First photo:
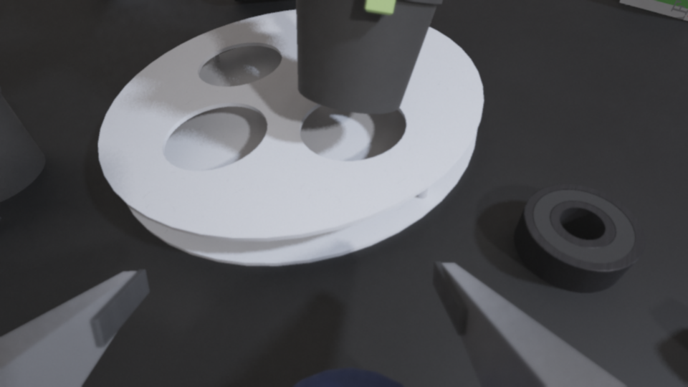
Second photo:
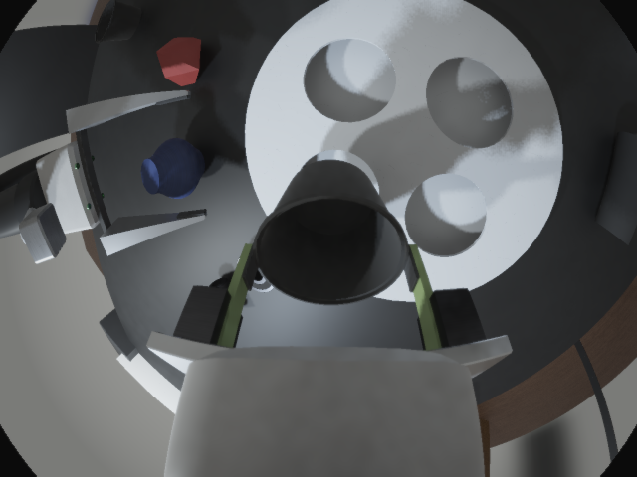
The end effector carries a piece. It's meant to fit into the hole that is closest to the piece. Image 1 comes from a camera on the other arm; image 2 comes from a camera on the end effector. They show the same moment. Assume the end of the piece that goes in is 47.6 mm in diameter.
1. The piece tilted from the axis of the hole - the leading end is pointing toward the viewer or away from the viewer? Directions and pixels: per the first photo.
Toward
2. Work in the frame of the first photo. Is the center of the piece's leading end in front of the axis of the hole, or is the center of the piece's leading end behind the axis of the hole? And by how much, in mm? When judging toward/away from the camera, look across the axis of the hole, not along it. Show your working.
The first photo: leading end at (349, 94), hole at (352, 124)
The second photo: leading end at (331, 200), hole at (335, 193)
Let g be the gap along the axis, d the offset away from the first photo's camera, and s the offset to the right in the first photo
s ≈ -0.1 mm
In the first photo it looks 13.3 mm out along the axis: 0.79 g + 0.61 d = 13.3
In the second photo it looks 4.5 mm out along the axis: 0.35 g - 0.59 d + 0.73 s = 4.5
Solving: g = 15.7 mm, d = 1.5 mm
Final answer: Behind, 1.5 mm
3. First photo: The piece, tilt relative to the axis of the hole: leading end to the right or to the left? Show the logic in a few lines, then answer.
Leading end at (349, 94)
30 mm back along its center line: (361, 24)
If it were straight, that would be at (344, 30)
The difference has a component of 17.9 px to the right
At about 2.45 px/mm, that's 17.9 / 2.45 = 7.3 mm
Its tail end leans asin(7.3 / 30) = 14° that way, so its leading end points to the left
Final answer: Left
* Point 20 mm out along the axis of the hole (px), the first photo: (349, 88)
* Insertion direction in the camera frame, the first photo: [0.08, 0.66, 0.74]
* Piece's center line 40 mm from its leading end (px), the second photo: (330, 254)
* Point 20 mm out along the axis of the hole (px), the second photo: (325, 202)
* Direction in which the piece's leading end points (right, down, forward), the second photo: [0.04, -0.66, 0.75]
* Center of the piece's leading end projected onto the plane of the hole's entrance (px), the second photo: (338, 193)
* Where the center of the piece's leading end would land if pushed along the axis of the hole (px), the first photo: (352, 122)
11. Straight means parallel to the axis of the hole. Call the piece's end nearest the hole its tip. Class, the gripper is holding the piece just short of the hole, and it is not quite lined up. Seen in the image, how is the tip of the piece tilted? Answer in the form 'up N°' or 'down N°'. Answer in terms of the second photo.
up 15°
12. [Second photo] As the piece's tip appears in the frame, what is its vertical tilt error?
Tip tilted up
